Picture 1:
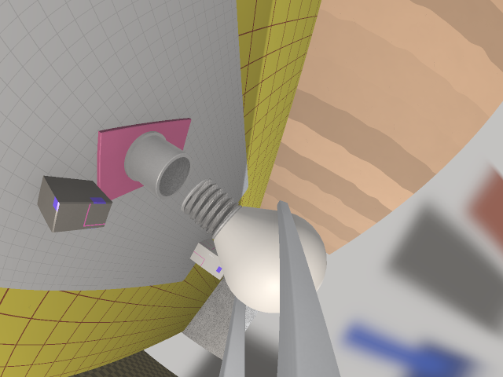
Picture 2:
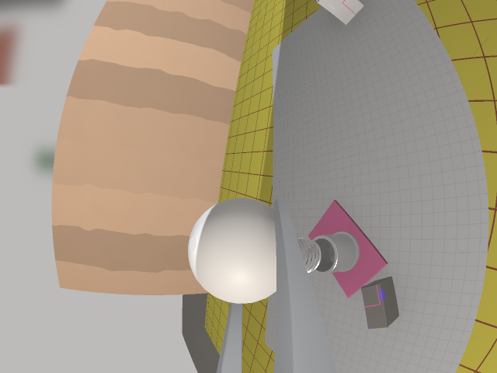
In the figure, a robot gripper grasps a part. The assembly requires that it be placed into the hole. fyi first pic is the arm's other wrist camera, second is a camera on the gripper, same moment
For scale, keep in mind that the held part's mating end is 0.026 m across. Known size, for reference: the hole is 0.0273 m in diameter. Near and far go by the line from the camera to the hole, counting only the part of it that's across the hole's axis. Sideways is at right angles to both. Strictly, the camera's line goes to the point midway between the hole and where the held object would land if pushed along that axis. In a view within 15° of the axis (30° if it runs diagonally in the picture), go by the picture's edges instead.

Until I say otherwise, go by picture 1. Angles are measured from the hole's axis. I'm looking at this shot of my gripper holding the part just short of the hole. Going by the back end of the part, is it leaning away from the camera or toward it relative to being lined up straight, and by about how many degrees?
Away from the camera, 7°

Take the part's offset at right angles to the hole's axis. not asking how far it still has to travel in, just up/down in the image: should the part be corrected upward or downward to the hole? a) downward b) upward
b

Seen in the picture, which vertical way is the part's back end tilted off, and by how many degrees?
Down, 8°

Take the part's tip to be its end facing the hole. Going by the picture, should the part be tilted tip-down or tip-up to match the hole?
tip-down

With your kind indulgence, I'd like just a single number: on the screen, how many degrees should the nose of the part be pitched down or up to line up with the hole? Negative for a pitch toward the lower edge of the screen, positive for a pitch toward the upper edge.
-8°
